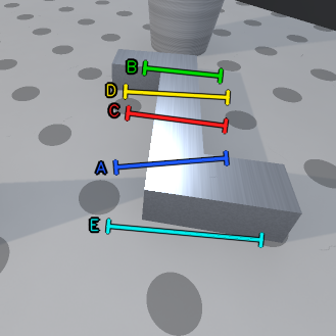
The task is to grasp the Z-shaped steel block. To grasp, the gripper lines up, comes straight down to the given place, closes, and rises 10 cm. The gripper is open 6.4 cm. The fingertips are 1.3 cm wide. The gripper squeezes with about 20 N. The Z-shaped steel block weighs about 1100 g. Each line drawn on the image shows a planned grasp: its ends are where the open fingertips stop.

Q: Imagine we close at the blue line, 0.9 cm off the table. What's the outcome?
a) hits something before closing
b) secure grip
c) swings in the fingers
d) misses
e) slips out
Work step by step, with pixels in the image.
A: Open fingertips: [115, 167] and [226, 158]
Way in: clear.
The fingers overlap it by 1.5 cm from their tips.
Width at the pads: 3.2 cm
Once gripped, the pads press on it about 15° from head-on.
Weight: about 1100 g
Center of mass: [176, 117], 3.9 cm horizontally from the middle of where it's gripped
That's more twist than the pads can resist.
Answer: c
